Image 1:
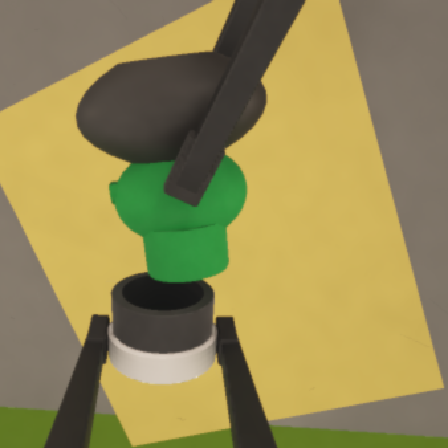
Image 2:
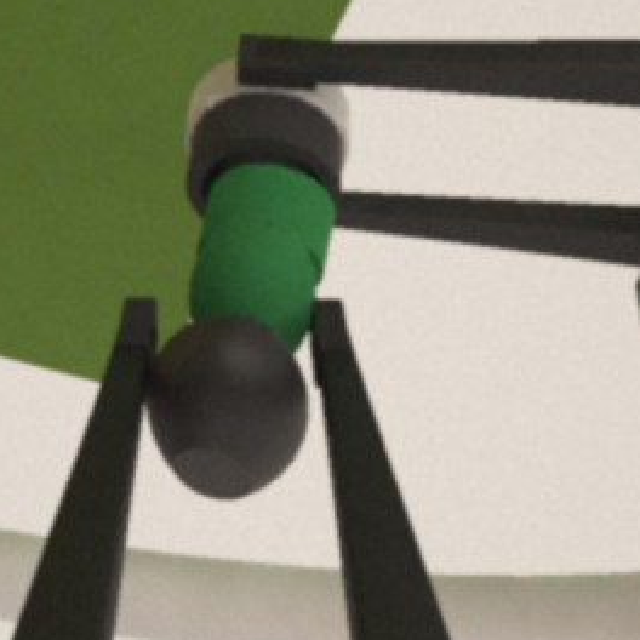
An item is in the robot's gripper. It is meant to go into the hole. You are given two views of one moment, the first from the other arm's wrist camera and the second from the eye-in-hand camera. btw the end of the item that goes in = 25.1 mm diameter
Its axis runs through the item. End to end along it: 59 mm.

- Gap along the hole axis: 9 mm
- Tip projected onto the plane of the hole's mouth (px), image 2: (276, 168)
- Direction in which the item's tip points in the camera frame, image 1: [0.12, 0.91, 0.40]

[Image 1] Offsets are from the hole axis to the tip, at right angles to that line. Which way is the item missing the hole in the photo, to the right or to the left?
It's missing it to the right.
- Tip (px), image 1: (188, 269)

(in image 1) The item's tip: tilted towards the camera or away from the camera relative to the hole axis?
Towards

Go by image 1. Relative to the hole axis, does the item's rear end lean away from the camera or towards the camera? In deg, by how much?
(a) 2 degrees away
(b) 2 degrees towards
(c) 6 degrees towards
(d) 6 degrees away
d
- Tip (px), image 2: (273, 201)
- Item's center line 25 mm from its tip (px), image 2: (250, 309)
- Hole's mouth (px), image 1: (163, 291)
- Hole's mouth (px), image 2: (263, 193)
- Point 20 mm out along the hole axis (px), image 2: (256, 267)
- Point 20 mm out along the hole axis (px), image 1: (163, 231)

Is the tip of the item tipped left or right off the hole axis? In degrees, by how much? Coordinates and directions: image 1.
8 degrees right

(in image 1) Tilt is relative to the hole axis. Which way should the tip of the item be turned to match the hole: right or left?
Left

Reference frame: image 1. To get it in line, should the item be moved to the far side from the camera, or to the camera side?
To the far side from the camera, 2 mm.
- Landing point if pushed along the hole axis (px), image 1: (187, 295)
